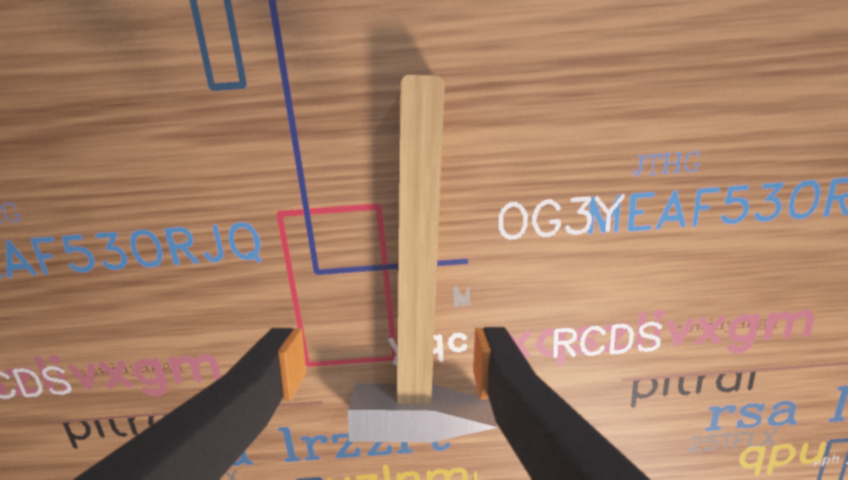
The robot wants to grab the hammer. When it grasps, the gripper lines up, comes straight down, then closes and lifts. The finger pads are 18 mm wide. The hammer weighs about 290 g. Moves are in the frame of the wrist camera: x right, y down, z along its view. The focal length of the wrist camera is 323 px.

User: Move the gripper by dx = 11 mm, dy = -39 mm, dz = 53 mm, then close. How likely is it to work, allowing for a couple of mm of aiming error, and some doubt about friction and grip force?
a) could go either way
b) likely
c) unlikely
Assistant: a

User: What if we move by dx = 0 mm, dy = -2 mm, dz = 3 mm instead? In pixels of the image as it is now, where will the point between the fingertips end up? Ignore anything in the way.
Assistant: [390, 341]

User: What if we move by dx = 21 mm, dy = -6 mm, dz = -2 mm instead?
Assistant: [449, 334]
